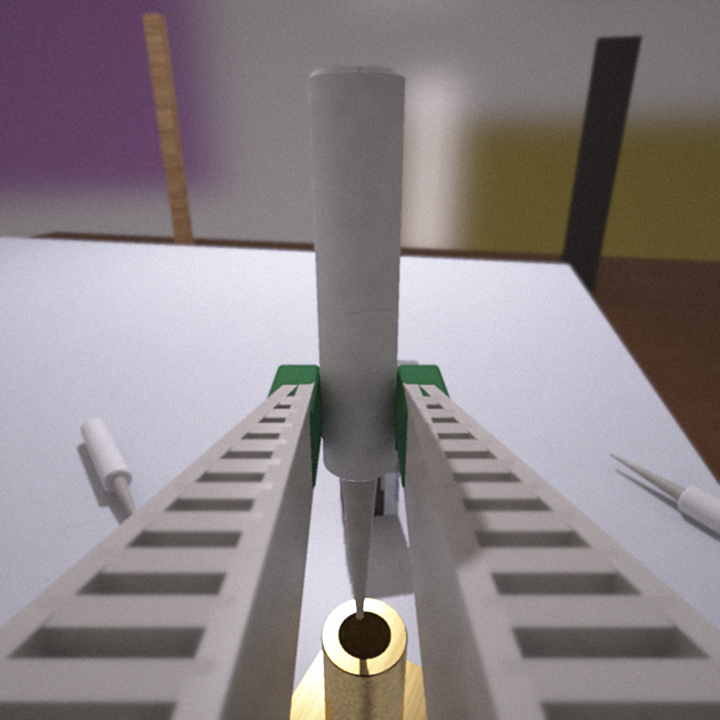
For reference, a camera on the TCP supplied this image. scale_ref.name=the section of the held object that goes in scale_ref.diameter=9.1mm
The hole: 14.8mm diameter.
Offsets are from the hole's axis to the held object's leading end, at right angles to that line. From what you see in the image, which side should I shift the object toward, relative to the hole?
The right
